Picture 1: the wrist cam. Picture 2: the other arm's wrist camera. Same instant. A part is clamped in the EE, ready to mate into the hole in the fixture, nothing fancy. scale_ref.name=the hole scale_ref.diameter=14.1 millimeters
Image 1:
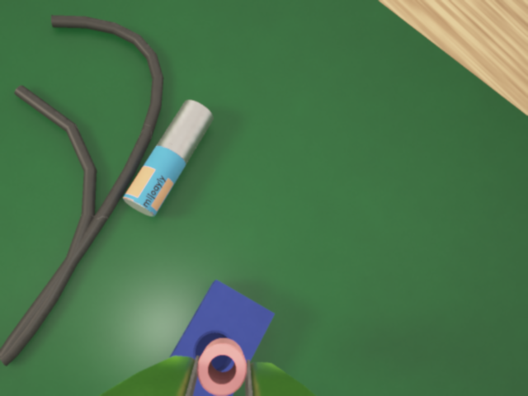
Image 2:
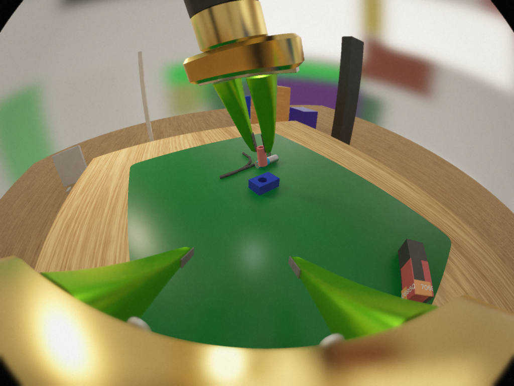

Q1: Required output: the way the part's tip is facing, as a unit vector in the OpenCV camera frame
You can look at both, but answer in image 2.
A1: [0.12, 0.82, 0.56]
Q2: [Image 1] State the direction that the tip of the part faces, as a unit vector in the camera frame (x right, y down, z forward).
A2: [-0.07, 0.23, 0.97]
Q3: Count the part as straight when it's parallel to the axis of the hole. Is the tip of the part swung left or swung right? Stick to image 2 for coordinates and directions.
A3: It's swung right.
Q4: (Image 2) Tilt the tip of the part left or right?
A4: Left
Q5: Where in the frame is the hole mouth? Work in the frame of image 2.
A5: [262, 179]
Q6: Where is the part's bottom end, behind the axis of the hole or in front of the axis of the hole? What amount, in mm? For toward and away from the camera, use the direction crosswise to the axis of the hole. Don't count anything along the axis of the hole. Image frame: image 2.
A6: in front, 0.9 mm
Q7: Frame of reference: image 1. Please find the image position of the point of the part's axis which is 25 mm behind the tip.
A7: [222, 368]
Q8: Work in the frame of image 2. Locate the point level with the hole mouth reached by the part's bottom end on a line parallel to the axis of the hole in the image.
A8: [262, 179]
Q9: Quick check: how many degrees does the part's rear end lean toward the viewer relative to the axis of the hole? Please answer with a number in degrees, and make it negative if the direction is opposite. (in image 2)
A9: -0.5
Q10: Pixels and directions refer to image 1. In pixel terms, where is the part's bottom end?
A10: [223, 359]
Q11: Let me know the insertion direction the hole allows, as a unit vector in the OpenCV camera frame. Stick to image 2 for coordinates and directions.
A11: [-0.01, 0.82, 0.58]
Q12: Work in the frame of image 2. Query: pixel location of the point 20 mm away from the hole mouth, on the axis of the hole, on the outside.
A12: [263, 167]
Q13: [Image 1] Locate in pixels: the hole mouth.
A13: [214, 352]
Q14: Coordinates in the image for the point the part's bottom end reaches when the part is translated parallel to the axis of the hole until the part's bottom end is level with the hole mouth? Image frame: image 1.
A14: [214, 355]
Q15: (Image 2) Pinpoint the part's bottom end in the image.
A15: [263, 164]
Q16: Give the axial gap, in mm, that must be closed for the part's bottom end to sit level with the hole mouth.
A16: 25.6 mm
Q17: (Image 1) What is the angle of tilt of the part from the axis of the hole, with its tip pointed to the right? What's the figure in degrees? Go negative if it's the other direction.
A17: 7.2
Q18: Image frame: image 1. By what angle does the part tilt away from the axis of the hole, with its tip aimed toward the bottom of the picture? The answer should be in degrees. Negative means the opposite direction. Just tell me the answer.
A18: -2.0
